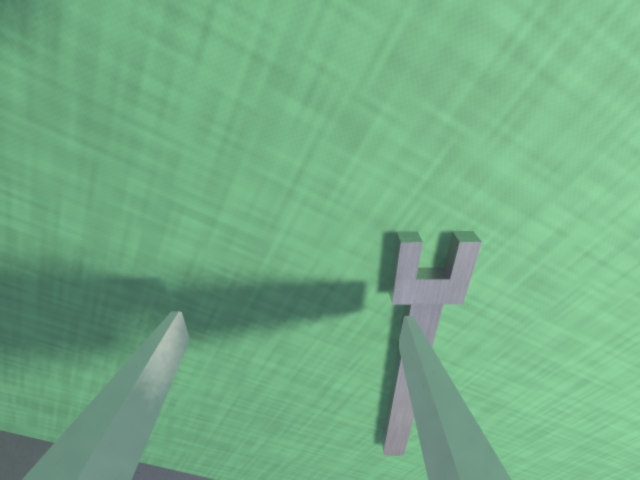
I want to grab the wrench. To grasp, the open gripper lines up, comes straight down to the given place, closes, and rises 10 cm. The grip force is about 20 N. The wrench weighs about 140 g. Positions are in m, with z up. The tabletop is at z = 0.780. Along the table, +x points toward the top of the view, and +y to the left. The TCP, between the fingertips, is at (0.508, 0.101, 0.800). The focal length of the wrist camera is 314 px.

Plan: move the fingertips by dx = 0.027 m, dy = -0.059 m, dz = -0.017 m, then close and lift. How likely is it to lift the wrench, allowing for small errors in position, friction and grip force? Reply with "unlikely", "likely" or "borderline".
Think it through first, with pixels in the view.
Open fingertips: (341, 240) and (557, 245)
Their height above the table: 0.002 m
Way in: clear.
The fingers overlap it by 0.005 m from their tips.
Width at the pads: 0.028 m
Once gripped, the pads press on it head-on.
Weight: about 140 g
Center of mass: (411, 361), 0.067 m horizontally from the middle of where it's gripped
The pads can hold that.
Answer: likely

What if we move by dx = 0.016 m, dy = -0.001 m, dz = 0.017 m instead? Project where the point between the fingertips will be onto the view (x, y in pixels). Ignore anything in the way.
(289, 333)

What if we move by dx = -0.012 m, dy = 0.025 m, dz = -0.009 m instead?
(238, 329)

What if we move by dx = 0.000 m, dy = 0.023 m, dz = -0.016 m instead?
(243, 297)

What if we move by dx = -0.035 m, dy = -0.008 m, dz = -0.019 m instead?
(315, 347)

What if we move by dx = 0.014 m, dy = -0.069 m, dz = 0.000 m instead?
(486, 301)
